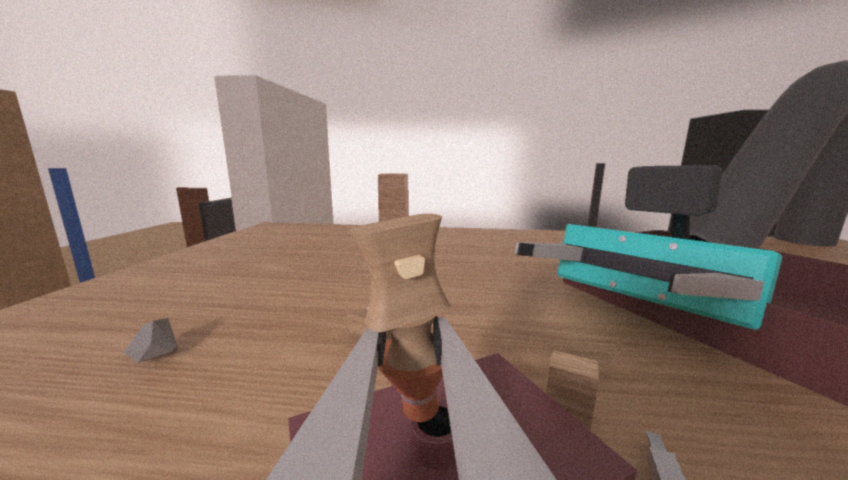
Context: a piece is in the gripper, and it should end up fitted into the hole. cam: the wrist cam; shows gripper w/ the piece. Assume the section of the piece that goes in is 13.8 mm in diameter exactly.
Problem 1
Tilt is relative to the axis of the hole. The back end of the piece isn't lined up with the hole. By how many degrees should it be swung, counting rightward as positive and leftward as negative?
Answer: +6°
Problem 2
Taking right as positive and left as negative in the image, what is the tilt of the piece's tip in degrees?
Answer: 6°
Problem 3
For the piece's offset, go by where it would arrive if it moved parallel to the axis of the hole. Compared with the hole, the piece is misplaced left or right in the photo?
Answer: Left
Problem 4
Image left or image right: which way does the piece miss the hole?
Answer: Image left
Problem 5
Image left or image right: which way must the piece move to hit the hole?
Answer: Image right
